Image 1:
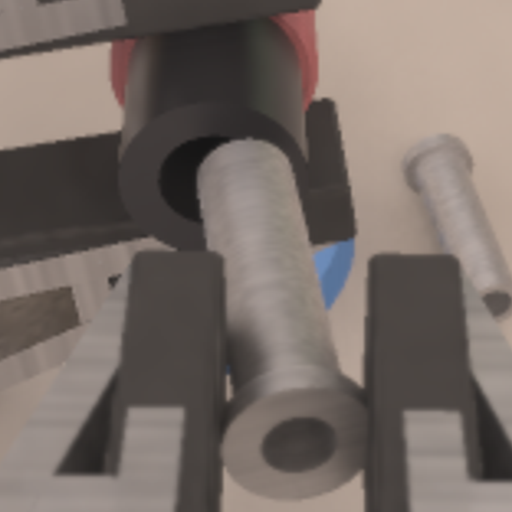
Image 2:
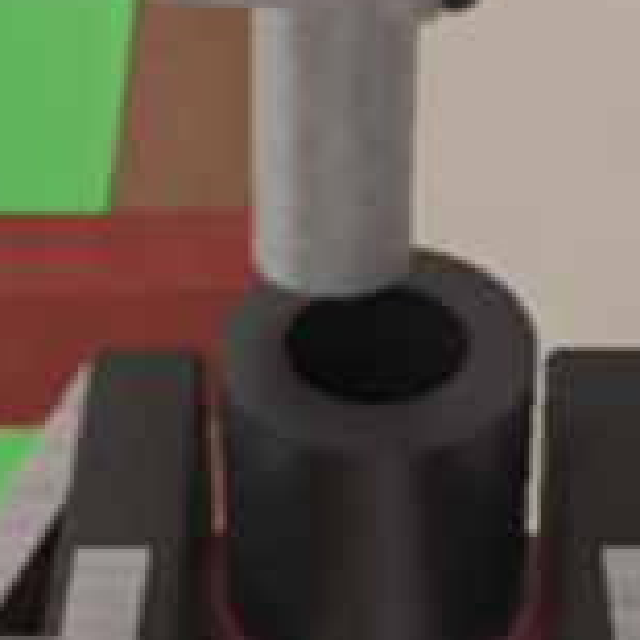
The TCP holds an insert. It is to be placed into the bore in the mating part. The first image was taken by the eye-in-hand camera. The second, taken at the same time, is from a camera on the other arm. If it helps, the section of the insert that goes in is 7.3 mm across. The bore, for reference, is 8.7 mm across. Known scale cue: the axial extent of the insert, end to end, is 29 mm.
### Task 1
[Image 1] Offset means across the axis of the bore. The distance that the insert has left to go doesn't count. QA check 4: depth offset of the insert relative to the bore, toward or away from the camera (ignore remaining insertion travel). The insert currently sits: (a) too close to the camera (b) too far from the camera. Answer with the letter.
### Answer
a

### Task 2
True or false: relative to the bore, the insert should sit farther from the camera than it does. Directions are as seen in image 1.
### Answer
True

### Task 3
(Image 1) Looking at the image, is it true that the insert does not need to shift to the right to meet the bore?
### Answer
Yes

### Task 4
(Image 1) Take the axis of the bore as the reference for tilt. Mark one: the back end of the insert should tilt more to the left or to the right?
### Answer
left
